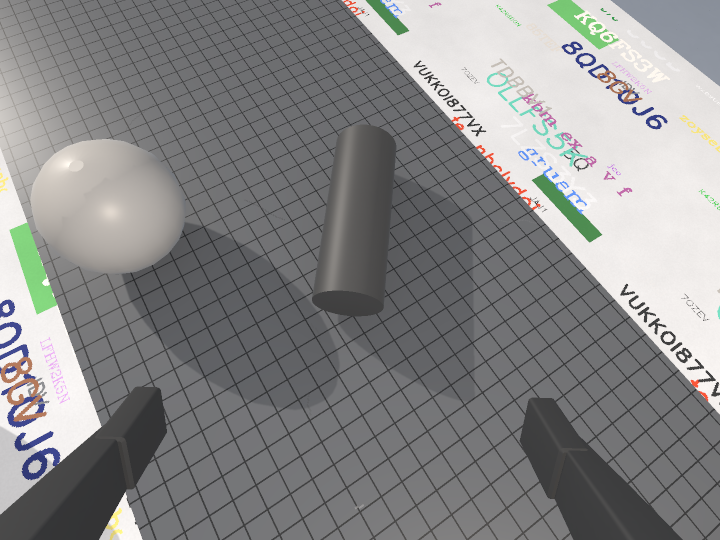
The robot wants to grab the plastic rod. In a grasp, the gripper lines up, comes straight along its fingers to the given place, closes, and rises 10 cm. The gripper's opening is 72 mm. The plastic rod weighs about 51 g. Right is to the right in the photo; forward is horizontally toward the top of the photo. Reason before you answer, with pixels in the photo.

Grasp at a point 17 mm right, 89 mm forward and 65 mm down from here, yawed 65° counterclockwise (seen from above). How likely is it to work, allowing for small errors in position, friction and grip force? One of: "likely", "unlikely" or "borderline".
Open fingertips: [348, 281] and [419, 153]
Their height above the table: 24 mm
Way in: a finger hits the plastic rod at [369, 295].
Answer: unlikely
